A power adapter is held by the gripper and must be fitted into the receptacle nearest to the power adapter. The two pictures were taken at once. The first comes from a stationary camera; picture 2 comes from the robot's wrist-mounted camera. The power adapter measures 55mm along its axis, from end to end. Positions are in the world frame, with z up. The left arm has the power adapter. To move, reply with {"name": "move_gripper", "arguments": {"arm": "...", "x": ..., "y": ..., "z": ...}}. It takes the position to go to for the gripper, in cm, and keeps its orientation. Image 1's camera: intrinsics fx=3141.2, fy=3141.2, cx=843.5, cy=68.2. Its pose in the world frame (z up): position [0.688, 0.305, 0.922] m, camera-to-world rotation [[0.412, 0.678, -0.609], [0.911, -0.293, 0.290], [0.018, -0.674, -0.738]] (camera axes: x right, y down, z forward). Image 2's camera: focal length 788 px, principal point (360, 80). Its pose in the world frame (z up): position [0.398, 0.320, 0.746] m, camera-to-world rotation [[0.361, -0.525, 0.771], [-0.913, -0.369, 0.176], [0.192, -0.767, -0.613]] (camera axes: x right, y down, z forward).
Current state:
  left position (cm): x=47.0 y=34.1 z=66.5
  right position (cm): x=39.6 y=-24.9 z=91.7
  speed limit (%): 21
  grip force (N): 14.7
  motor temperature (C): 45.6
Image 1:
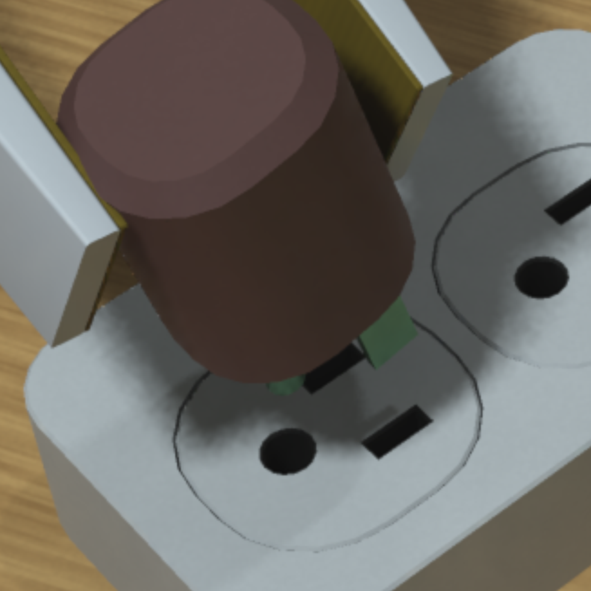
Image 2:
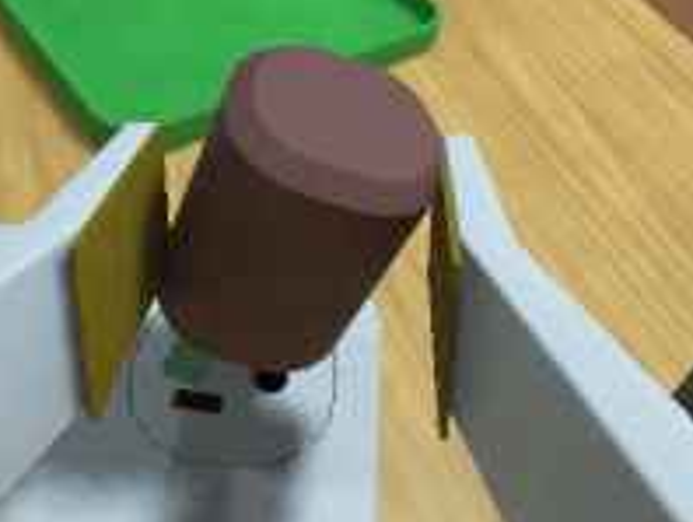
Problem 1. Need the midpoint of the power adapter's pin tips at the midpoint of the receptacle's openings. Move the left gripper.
{"name": "move_gripper", "arguments": {"arm": "left", "x": 47.3, "y": 33.9, "z": 65.5}}
